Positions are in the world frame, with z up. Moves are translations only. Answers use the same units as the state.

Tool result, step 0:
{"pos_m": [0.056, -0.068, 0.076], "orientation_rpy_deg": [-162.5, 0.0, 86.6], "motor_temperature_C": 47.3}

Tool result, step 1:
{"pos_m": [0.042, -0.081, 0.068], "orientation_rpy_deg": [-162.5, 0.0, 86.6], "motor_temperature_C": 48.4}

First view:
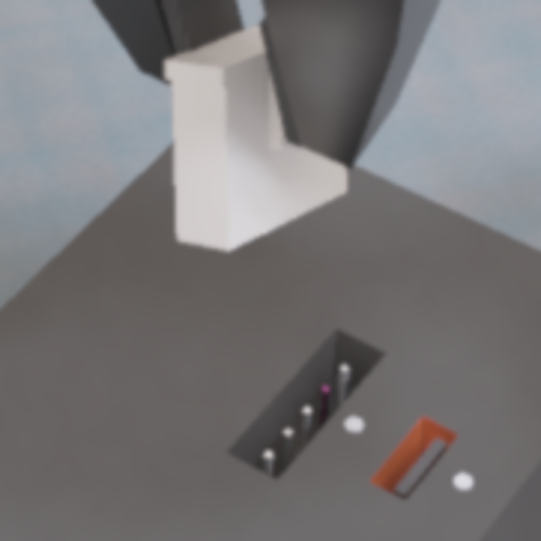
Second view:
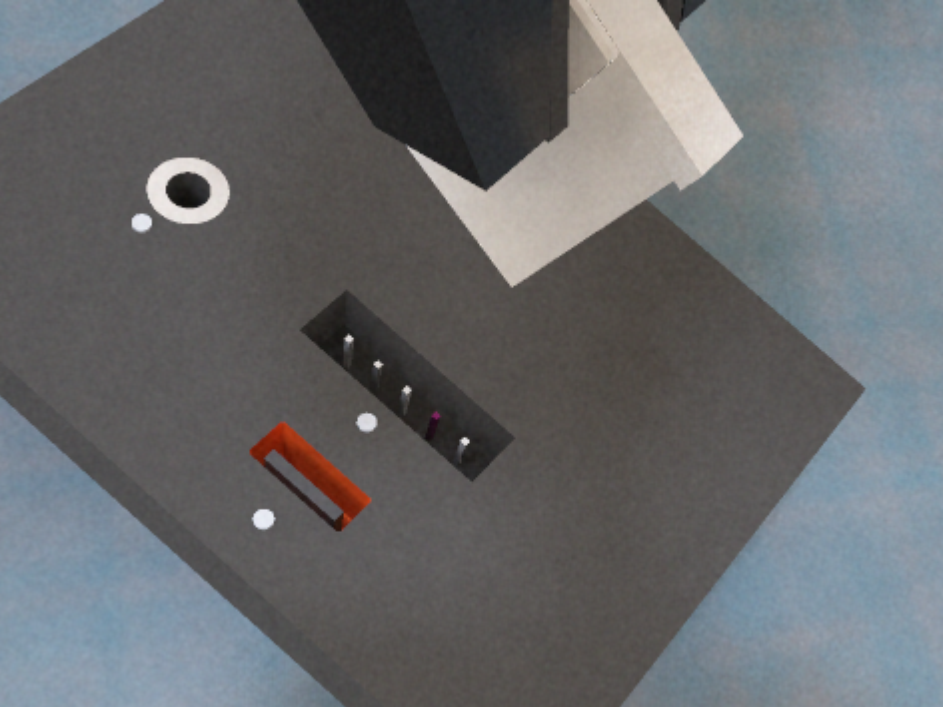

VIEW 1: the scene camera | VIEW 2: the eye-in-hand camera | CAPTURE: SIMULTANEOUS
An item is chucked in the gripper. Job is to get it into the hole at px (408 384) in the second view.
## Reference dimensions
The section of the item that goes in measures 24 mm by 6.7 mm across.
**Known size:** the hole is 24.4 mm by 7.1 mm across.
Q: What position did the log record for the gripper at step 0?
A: [0.056, -0.068, 0.076]
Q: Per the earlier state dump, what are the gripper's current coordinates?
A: [0.042, -0.081, 0.068]
